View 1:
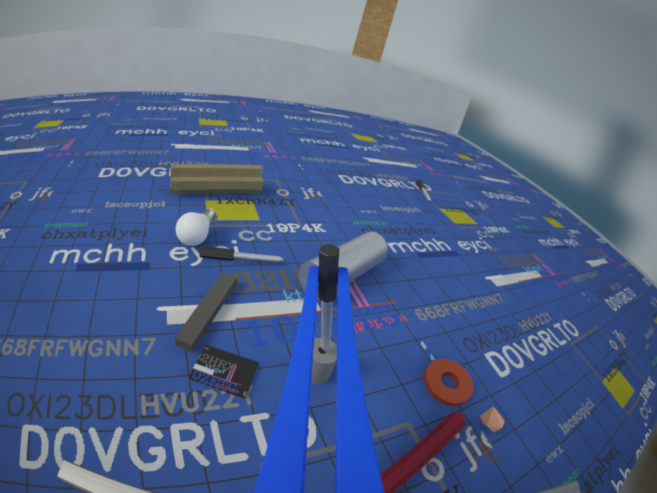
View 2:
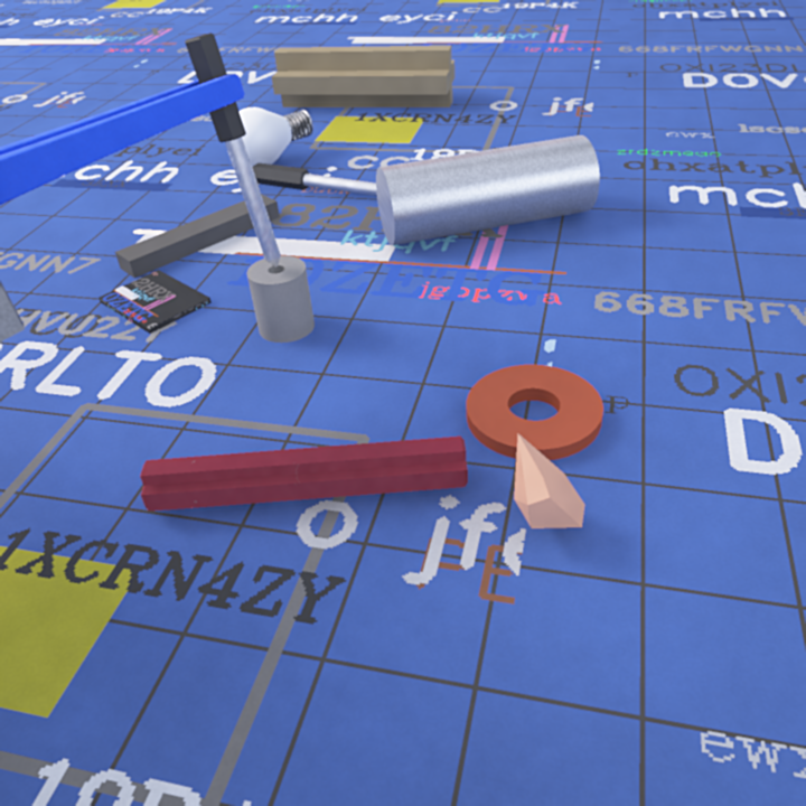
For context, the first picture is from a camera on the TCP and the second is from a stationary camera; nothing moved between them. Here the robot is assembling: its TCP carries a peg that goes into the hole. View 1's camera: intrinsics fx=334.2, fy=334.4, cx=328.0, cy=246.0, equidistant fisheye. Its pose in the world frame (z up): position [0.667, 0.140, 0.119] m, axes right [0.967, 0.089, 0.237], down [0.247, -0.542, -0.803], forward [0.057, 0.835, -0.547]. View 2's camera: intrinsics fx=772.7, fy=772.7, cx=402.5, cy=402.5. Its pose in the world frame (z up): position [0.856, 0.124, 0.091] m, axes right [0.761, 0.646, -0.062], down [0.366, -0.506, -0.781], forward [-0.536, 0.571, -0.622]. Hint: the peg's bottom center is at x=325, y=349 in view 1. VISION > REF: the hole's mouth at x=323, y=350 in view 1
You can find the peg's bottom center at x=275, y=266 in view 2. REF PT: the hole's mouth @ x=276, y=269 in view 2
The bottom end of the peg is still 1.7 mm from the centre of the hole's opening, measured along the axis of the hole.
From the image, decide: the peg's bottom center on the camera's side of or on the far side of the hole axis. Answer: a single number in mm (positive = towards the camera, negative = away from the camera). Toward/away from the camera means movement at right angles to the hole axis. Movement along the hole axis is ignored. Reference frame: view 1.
0

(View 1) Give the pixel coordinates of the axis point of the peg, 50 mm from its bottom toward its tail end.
x=328, y=276

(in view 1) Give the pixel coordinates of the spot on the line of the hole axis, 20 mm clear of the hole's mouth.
x=332, y=326

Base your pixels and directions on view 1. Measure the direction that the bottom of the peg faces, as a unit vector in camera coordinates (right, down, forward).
[-0.03, 0.83, 0.56]

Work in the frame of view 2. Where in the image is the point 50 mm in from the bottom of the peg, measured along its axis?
x=217, y=92

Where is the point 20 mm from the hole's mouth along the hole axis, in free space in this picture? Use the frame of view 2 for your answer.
x=264, y=207

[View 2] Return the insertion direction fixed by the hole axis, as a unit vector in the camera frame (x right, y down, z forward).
[0.06, 0.78, 0.62]

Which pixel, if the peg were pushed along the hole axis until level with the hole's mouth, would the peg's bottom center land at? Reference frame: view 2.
x=276, y=271

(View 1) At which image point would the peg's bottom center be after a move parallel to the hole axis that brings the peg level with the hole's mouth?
x=324, y=351

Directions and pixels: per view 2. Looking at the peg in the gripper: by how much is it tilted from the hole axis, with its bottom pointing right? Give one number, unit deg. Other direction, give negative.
8

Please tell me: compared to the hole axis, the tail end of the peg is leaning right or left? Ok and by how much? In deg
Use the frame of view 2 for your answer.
Left, 8°
